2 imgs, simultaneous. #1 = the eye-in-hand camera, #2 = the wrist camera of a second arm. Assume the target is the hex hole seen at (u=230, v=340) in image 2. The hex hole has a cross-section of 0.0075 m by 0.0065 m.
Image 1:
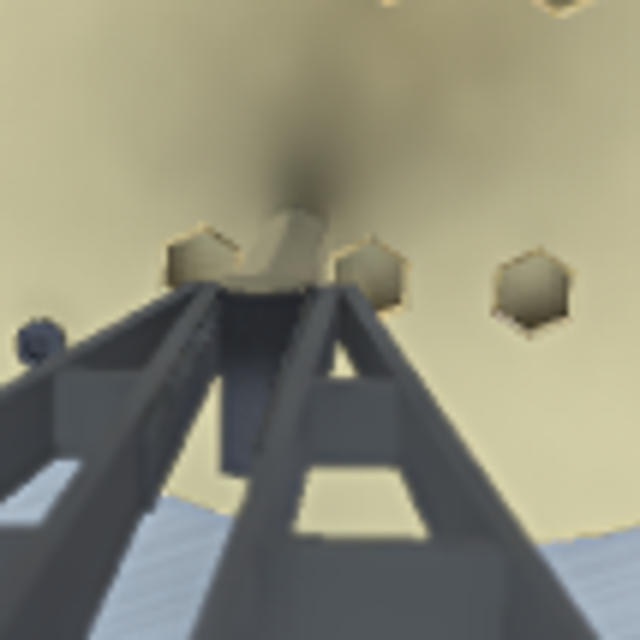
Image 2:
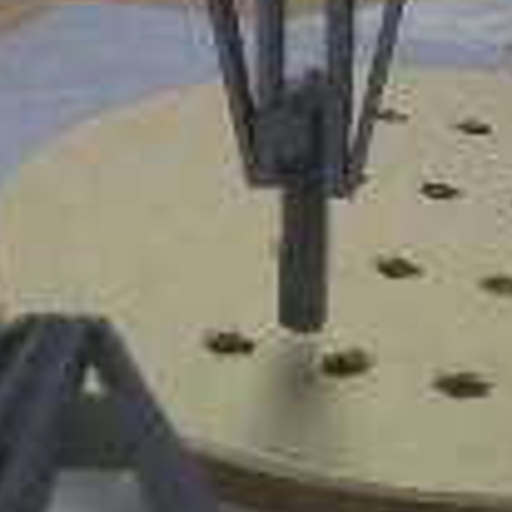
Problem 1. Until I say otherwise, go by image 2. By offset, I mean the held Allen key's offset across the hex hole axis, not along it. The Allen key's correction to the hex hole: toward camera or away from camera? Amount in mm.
Toward camera, 1.1 mm.
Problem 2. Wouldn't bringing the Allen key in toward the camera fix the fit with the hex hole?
Yes
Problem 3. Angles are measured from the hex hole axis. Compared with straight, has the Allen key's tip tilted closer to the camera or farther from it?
Farther from the camera.
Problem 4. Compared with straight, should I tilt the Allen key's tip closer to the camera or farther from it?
Closer to the camera.
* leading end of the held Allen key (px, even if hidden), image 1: (296, 241)
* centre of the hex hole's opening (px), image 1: (199, 271)
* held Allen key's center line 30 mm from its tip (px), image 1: (261, 321)
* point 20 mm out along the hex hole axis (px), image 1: (170, 316)
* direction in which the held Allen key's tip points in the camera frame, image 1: [0.01, -0.23, 0.97]
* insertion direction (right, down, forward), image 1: [-0.01, -0.20, 0.98]
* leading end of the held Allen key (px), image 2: (303, 323)
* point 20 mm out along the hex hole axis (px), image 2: (232, 202)
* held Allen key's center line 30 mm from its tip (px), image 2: (306, 112)
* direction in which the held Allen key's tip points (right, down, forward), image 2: [0.01, 0.87, 0.50]
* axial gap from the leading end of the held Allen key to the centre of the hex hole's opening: 2.3 mm
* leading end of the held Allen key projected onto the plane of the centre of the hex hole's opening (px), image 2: (303, 339)
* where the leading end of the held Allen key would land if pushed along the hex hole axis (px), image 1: (298, 237)
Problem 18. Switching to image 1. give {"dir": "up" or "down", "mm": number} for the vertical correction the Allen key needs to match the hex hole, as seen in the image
{"dir": "down", "mm": 3.1}
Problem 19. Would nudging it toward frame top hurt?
Yes
